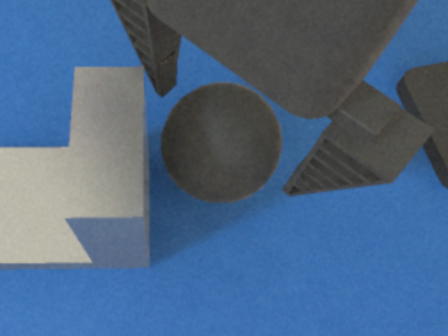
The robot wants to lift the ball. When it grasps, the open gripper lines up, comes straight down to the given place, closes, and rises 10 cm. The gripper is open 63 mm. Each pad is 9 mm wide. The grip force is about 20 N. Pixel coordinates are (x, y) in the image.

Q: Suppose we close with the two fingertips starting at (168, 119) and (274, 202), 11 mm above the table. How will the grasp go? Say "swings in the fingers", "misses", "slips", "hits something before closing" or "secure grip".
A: secure grip
